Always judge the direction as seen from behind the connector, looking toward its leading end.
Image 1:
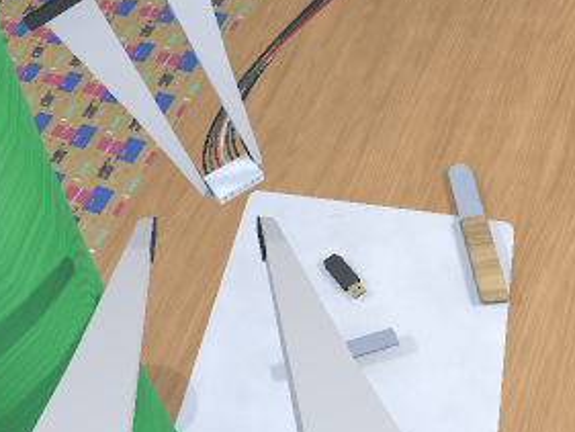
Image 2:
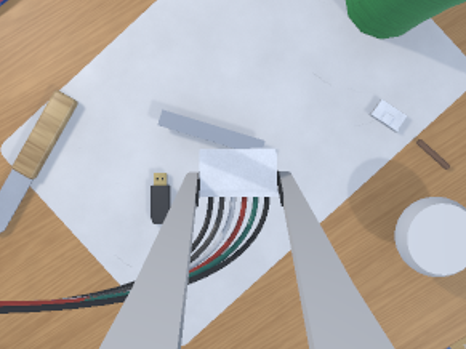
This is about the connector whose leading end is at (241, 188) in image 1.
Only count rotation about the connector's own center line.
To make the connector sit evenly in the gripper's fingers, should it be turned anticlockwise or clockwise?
Clockwise
